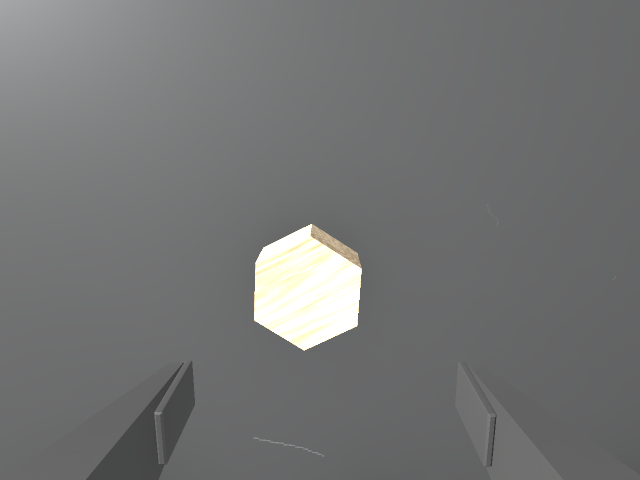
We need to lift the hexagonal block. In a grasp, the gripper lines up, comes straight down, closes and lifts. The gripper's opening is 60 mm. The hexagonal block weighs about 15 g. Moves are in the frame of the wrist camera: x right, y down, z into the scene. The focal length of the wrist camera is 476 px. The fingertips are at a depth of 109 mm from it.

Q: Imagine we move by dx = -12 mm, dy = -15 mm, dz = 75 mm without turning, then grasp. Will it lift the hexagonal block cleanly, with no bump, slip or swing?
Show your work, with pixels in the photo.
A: Open fingertips: (213, 286) and (369, 287)
Their height above the table: 4 mm
Way in: clear.
The fingers overlap it by 18 mm from their tips.
Width at the pads: 36 mm
Once gripped, the pads press on it head-on.
Weight: about 15 g
Center of mass: (308, 285), 3 mm horizontally from the middle of where it's gripped
The pads can hold that.
Answer: Yes.
